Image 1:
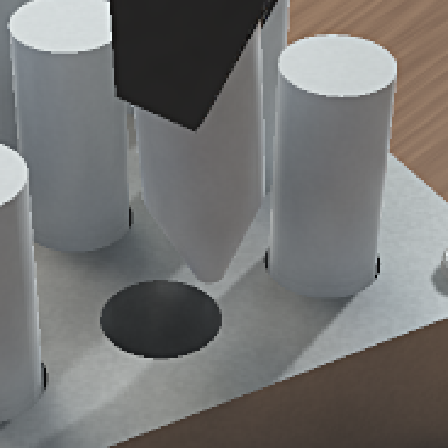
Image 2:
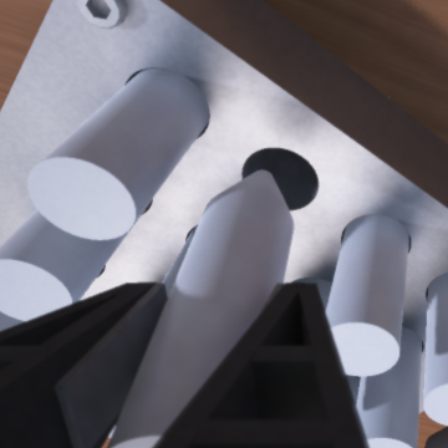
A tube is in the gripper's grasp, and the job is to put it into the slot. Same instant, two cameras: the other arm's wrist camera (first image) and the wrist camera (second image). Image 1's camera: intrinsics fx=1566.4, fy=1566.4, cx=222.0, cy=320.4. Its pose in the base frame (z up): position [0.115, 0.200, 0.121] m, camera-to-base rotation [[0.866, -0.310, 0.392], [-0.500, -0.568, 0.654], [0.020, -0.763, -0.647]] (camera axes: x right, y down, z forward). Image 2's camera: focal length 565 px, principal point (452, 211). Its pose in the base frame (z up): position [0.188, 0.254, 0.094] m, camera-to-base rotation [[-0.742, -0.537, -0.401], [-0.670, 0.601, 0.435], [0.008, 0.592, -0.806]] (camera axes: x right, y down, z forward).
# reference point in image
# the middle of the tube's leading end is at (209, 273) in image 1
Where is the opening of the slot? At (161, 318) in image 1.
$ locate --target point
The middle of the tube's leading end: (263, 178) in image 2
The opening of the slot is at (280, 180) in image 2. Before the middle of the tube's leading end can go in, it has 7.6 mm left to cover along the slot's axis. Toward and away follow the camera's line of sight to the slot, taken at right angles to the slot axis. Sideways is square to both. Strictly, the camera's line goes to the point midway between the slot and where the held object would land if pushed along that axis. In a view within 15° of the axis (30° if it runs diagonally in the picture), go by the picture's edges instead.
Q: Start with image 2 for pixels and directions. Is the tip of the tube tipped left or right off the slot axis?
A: left

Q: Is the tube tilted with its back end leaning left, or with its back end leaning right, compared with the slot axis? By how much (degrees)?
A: 5 degrees right

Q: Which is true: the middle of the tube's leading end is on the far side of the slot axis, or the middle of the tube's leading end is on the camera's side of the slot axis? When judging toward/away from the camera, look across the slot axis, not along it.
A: camera's side

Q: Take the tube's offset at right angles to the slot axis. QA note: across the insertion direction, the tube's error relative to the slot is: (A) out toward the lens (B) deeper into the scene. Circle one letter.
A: A

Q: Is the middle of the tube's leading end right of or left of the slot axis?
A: left
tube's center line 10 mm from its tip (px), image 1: (204, 197)
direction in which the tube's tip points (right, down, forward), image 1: [0.05, 0.72, 0.69]
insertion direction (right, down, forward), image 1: [-0.02, 0.76, 0.65]
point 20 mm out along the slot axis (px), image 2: (246, 258)
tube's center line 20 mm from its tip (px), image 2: (235, 270)
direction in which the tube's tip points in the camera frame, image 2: [-0.09, -0.62, 0.78]
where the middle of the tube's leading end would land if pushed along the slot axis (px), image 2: (275, 152)
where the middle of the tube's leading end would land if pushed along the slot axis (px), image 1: (208, 329)

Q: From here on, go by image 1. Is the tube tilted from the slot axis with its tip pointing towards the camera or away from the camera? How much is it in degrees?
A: 3 degrees away
